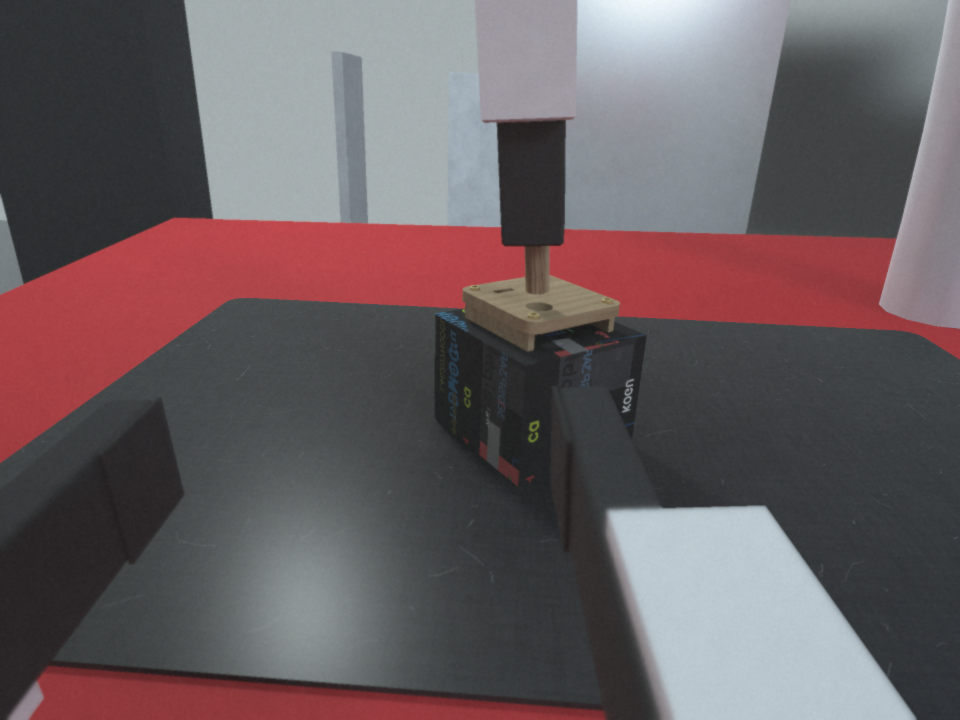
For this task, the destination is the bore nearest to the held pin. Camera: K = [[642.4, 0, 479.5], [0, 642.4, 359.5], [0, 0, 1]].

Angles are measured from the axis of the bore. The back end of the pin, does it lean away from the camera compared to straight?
No
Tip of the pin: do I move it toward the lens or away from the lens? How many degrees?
Toward the lens, 6°
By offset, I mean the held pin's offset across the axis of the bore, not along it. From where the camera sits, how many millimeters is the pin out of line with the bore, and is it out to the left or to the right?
1.3 mm, to the left
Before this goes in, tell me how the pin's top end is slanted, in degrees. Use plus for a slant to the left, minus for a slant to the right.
+4°
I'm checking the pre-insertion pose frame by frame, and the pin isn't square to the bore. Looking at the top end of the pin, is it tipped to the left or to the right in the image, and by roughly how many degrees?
To the left, about 4°
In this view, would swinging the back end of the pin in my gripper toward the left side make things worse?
Yes
